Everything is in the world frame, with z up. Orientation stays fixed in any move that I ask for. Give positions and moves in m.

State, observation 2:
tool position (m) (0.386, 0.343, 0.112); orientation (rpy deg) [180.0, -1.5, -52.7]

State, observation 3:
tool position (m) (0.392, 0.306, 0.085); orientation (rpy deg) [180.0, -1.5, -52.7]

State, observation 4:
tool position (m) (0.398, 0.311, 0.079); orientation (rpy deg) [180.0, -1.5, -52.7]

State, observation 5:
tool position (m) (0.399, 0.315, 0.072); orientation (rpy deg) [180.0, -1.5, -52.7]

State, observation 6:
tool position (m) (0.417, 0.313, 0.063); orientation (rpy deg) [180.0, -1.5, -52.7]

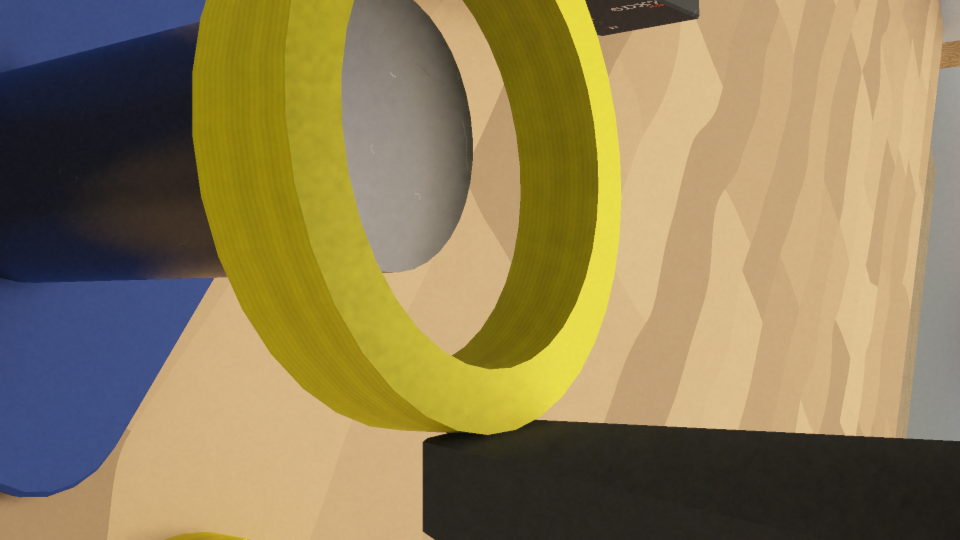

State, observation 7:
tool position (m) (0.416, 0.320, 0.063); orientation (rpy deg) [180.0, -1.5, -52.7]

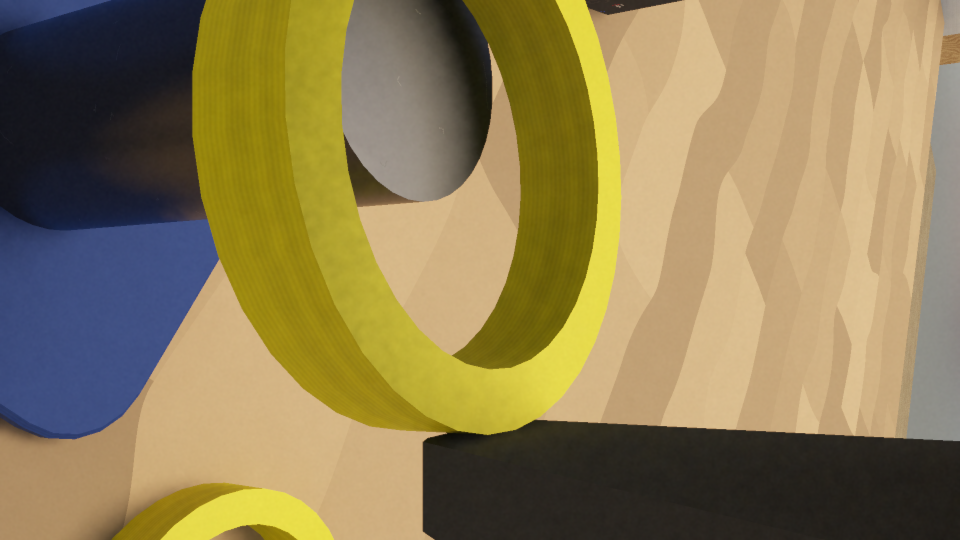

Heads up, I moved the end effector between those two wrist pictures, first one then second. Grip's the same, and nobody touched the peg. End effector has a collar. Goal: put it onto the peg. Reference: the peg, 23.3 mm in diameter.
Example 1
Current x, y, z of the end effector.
(0.416, 0.320, 0.063)

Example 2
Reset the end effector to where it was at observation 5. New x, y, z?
(0.399, 0.315, 0.072)

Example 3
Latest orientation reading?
[180.0, -1.5, -52.7]
